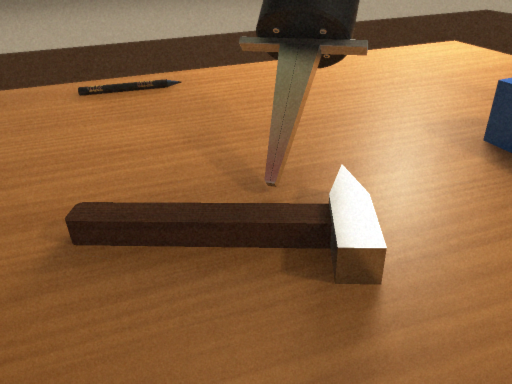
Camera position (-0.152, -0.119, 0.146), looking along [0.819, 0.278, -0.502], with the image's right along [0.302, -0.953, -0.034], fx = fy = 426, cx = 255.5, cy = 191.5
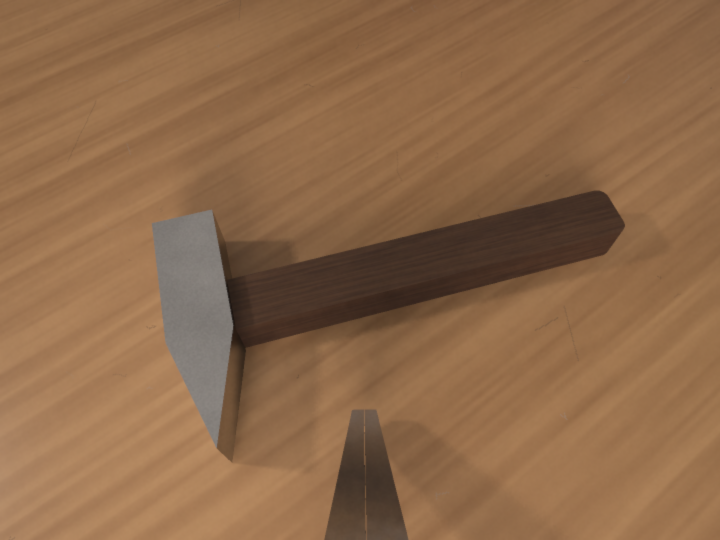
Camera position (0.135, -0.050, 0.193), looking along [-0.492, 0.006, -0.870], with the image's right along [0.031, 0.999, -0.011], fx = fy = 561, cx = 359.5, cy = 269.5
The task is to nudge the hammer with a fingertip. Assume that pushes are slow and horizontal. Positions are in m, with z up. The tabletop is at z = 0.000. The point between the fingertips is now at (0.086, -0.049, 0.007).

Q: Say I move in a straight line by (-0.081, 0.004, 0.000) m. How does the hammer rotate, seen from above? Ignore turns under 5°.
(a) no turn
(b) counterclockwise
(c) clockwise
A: b
